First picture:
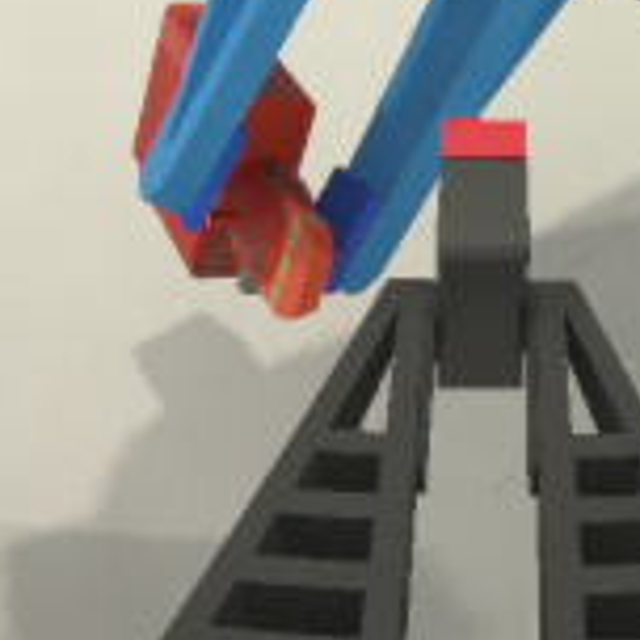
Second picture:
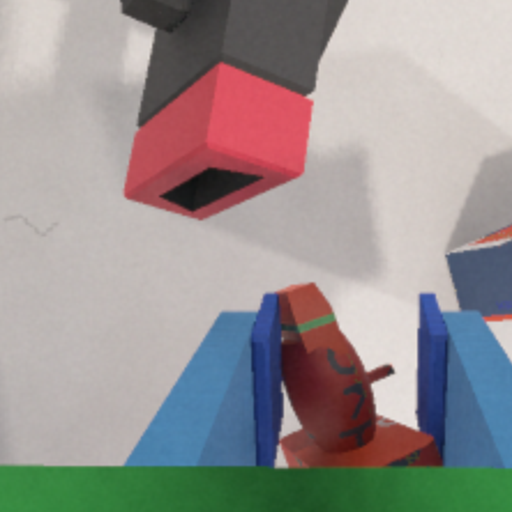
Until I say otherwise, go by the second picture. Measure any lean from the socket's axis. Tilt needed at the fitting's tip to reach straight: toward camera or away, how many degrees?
Away, 14°
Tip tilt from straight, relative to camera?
14° toward the camera.
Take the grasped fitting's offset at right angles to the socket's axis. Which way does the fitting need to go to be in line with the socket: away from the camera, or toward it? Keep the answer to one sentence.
It needs to go toward the camera.
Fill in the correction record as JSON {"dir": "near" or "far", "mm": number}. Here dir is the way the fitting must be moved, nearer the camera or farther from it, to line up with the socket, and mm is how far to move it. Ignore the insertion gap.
{"dir": "near", "mm": 26.9}
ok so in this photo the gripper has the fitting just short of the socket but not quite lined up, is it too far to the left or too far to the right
too far to the right
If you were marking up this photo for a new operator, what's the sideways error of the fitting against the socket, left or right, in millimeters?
Right, 11.1 mm
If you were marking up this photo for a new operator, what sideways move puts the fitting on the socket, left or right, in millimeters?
Left, 11.1 mm
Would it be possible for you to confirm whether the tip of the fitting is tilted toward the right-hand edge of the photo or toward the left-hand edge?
It is tilted toward the left-hand edge.
